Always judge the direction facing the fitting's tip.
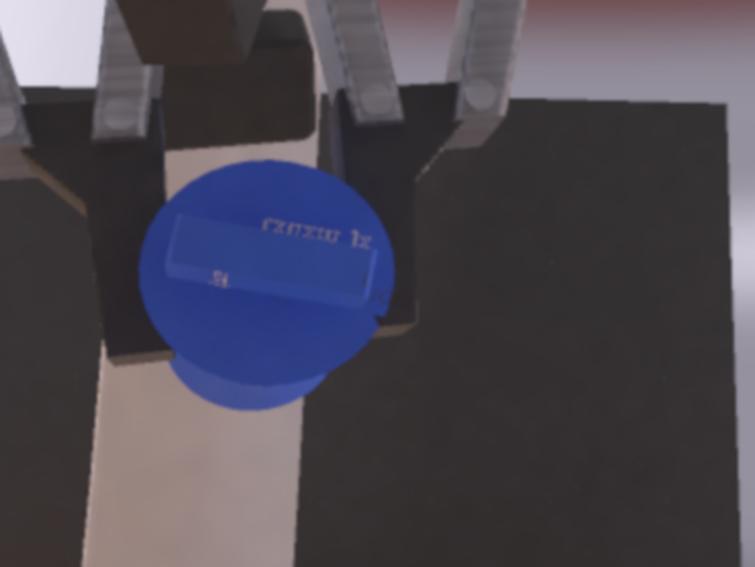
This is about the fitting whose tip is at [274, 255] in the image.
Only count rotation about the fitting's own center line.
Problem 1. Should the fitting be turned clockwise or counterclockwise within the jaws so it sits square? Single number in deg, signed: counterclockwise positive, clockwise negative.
+16
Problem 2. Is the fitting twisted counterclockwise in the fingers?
No
